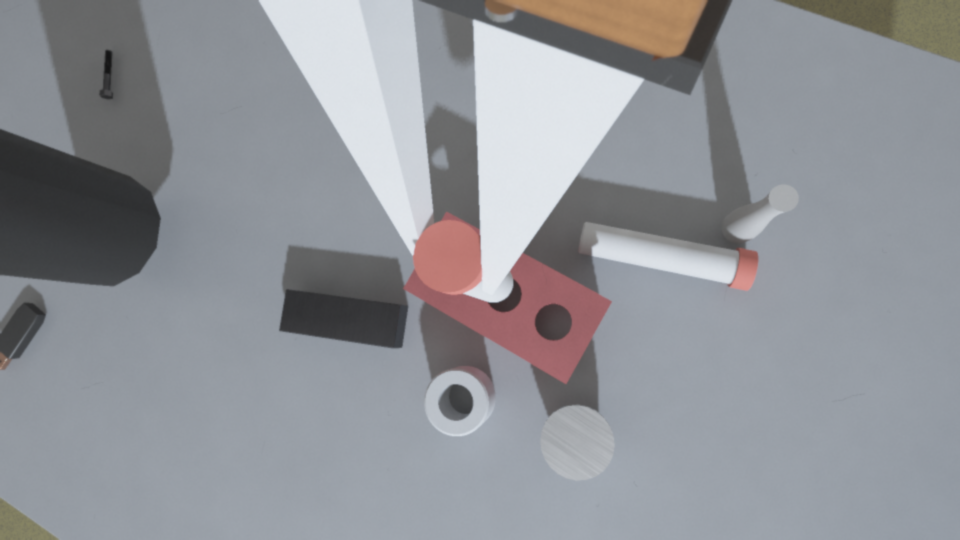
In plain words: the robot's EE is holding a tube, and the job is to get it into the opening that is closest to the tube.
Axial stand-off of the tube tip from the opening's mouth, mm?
Unclear from nearly end-on: about 19 to 51 mm. A side view would help.
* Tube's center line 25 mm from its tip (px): (485, 277)
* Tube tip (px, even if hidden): (493, 282)
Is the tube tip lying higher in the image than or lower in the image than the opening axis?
Higher
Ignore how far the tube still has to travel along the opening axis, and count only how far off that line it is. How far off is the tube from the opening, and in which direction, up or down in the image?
3 mm up
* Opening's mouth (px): (503, 294)
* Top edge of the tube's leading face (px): (493, 264)
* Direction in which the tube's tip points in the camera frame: [0.17, 0.11, 0.98]
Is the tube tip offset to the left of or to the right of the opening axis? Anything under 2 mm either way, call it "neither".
neither
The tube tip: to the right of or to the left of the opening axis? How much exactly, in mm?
0 mm
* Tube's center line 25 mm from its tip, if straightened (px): (485, 277)
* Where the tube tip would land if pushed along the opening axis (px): (504, 288)
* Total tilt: 0.0°
